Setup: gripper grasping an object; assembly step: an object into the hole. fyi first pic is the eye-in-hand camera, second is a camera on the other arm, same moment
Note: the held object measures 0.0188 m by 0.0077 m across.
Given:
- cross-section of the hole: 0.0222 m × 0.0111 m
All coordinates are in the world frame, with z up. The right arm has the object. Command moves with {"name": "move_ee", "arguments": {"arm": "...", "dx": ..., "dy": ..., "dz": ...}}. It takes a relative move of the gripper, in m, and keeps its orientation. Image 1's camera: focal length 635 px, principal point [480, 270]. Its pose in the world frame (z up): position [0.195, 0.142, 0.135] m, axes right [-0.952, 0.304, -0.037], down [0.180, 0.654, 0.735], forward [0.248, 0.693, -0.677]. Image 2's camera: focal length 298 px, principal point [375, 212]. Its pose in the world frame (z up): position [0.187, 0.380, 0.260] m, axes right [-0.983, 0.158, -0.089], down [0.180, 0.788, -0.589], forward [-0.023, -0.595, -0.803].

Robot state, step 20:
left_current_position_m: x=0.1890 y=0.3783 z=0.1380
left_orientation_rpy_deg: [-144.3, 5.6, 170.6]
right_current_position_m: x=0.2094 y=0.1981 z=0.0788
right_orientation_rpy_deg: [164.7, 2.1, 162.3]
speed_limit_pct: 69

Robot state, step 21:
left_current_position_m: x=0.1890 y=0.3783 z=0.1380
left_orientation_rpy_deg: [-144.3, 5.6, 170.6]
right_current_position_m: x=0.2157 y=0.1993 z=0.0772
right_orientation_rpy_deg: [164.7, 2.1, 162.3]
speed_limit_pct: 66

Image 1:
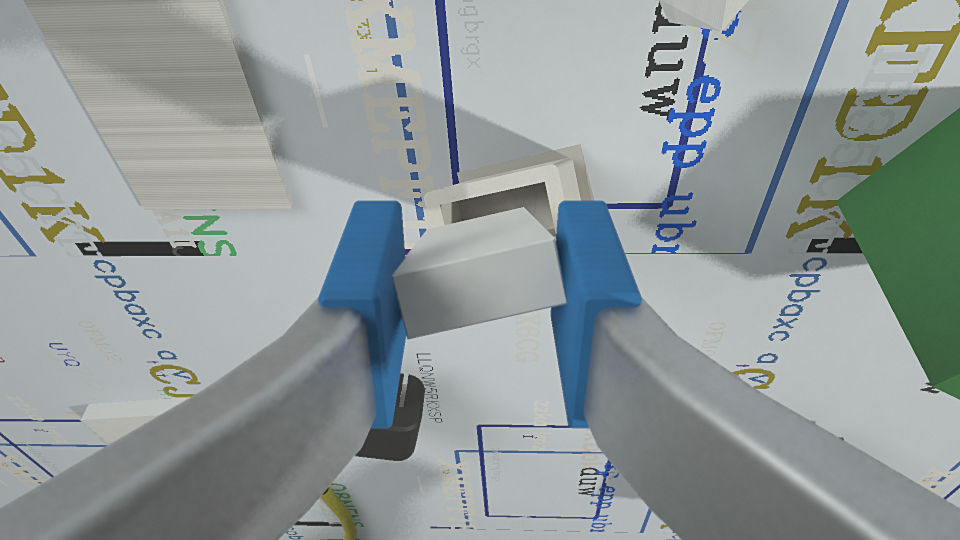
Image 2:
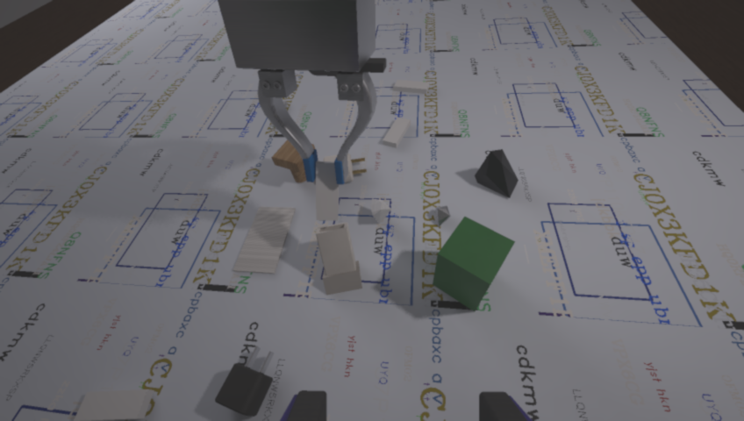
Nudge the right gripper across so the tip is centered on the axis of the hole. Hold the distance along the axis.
{"name": "move_ee", "arguments": {"arm": "right", "dx": -0.0021, "dy": -0.0015, "dz": -0.0011}}

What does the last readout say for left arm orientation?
[-144.3, 5.6, 170.6]
